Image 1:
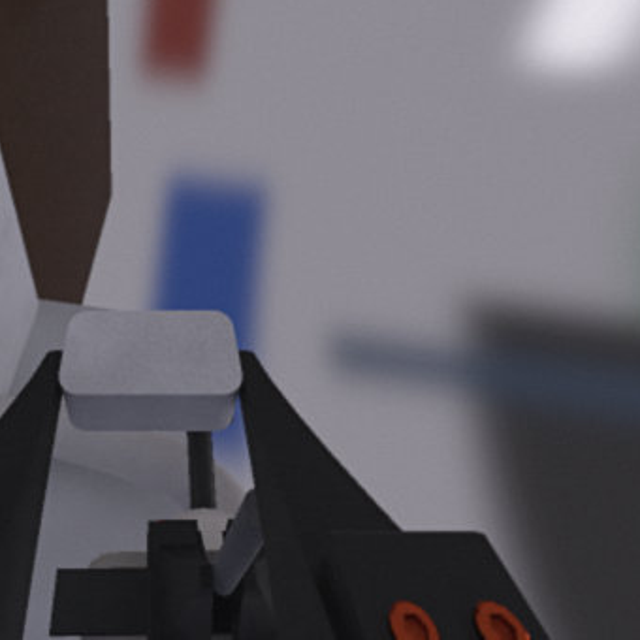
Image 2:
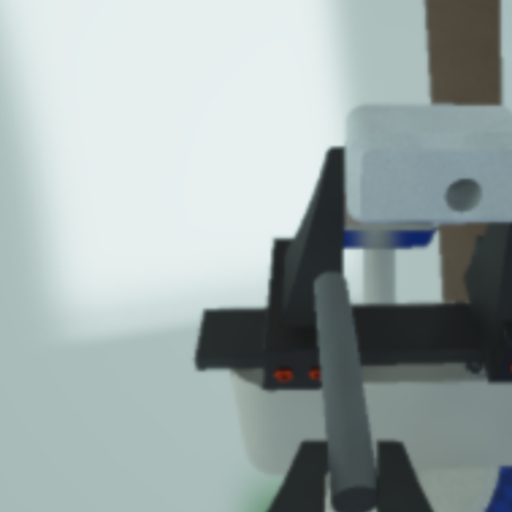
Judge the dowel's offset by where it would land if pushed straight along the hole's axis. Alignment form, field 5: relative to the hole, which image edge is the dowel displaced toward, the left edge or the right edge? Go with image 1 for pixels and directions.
Right edge
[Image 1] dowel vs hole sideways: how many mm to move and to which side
29.4 mm, left
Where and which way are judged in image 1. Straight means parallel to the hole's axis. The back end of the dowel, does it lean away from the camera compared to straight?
No
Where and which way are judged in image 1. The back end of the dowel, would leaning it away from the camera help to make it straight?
Yes
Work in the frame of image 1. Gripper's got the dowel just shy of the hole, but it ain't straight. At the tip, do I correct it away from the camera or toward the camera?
Toward
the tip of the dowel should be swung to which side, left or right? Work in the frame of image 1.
left
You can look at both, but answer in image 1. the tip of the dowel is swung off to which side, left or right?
right
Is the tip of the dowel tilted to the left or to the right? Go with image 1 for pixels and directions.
The tip is tilted to the right.
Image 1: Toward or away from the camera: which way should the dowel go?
Away from the camera
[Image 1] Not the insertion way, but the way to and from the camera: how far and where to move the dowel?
14.3 mm farther from the camera
